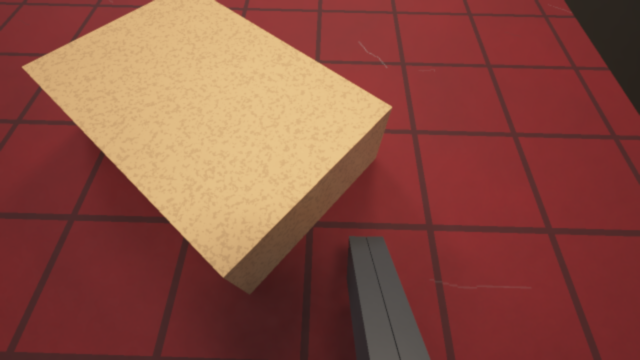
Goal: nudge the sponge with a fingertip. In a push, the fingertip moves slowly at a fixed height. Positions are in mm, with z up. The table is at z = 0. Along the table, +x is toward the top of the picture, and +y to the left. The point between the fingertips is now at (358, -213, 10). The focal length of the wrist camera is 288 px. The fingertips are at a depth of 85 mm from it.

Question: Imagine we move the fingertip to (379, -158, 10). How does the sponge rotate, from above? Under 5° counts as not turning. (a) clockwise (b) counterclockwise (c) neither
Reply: a
